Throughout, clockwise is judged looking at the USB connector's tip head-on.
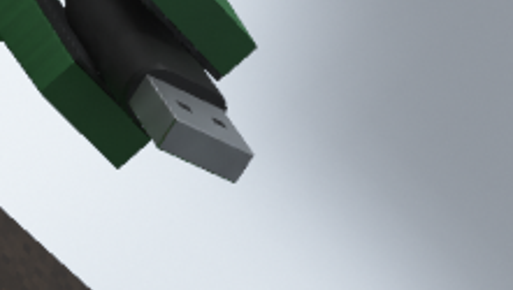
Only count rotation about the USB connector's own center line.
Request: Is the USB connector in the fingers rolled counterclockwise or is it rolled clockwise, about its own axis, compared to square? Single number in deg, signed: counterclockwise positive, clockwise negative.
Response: 18
